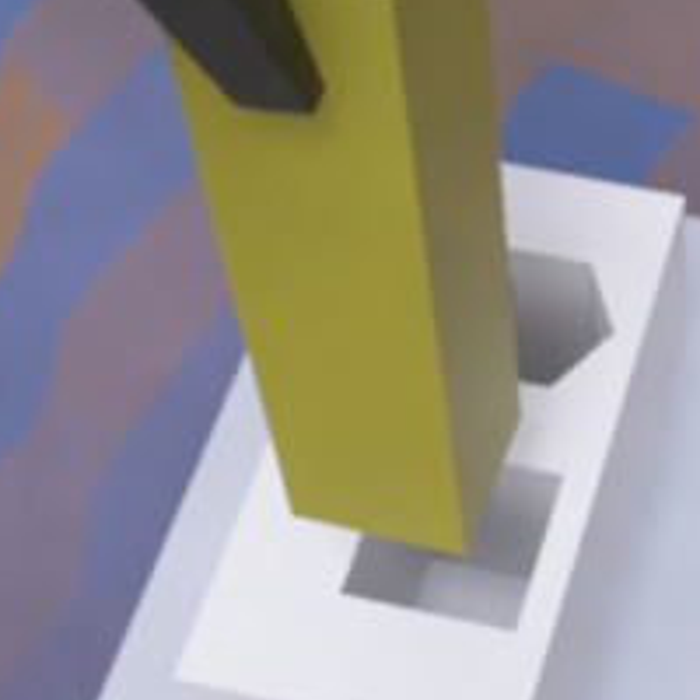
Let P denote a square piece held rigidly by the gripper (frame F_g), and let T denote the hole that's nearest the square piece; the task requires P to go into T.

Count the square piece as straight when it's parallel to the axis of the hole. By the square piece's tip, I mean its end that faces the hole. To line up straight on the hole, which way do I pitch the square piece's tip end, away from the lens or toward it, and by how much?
Away from the lens, 7°
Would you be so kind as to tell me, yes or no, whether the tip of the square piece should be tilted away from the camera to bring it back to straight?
Yes
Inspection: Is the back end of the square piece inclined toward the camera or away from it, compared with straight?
The back end is inclined 7° away from the camera.
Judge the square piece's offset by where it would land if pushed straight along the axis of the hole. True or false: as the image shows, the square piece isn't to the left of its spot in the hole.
False
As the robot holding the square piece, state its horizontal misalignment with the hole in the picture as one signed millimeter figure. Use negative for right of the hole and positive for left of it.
+4 mm
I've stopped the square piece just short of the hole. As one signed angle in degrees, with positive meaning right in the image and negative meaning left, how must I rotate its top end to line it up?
-4°
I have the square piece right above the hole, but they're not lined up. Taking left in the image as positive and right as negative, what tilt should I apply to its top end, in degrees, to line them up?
4°
